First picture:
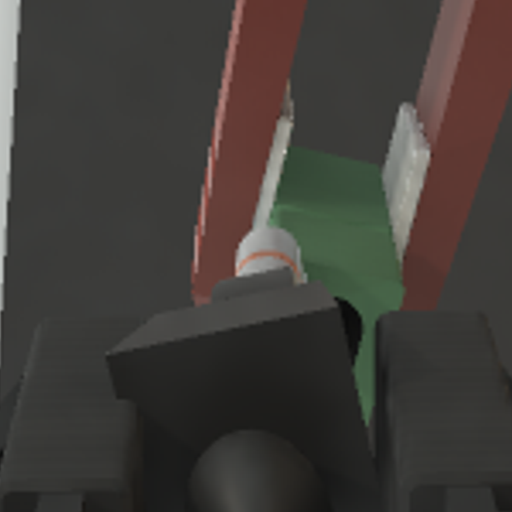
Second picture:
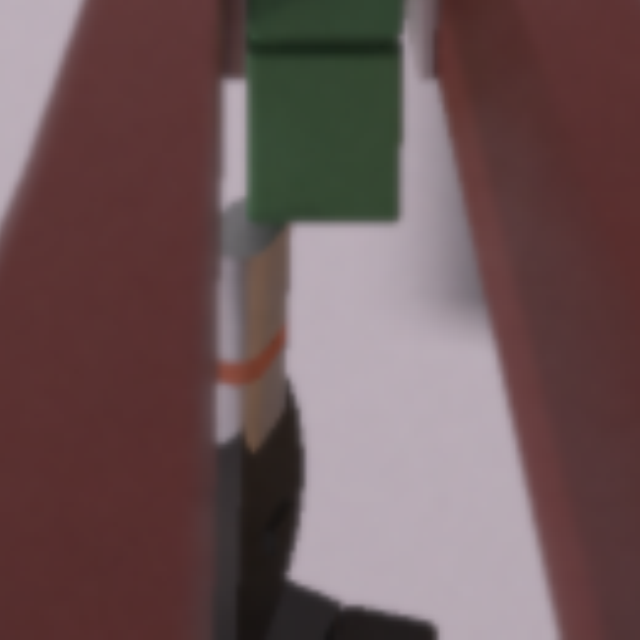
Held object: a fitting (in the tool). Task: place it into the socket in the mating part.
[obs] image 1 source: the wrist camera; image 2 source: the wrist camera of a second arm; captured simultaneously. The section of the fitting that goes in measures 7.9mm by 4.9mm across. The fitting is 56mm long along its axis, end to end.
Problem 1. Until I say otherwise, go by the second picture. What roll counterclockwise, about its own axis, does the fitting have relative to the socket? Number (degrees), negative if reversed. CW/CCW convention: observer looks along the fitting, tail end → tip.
26
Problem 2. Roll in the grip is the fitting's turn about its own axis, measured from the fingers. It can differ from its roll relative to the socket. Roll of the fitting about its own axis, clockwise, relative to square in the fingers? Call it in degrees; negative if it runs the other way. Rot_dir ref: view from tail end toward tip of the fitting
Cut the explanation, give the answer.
-12
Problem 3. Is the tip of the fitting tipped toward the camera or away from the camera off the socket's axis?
away
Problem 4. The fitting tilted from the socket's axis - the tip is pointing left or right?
right
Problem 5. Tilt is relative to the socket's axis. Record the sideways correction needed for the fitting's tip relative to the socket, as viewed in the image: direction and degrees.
Left, 2°
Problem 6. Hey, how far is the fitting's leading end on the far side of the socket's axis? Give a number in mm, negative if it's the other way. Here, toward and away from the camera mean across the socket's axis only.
-5.7
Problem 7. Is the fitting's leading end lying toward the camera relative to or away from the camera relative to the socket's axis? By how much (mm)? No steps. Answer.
toward, 5.7 mm
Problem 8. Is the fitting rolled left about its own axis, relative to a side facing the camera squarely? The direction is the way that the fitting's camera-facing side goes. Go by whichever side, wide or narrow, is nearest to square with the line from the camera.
yes
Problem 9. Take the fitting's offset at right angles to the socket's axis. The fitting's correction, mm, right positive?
5.1 mm
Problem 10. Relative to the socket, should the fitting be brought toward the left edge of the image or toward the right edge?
It should be brought toward the right edge.
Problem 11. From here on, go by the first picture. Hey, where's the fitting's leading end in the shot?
[273, 274]
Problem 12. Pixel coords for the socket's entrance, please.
[321, 348]
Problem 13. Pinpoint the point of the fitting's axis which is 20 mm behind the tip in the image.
[269, 353]
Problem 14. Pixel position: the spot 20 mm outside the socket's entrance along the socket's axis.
[329, 448]
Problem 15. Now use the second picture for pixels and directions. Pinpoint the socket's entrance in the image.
[320, 163]
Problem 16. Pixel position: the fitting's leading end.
[247, 226]
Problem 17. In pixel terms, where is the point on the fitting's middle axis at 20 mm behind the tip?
[237, 491]
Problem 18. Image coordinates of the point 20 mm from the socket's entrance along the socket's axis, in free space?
[318, 409]
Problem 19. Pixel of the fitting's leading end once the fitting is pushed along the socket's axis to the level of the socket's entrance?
[247, 212]
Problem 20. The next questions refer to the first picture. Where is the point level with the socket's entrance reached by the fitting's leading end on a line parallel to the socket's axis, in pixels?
[273, 269]
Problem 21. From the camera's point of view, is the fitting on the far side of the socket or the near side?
The near side
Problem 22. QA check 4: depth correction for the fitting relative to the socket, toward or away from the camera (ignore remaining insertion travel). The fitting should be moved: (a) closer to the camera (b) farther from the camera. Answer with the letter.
b
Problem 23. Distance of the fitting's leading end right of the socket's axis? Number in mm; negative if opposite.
-3.4
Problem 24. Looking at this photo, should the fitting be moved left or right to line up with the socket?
It should be moved right.
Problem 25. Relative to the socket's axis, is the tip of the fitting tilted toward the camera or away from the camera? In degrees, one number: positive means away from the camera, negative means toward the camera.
3
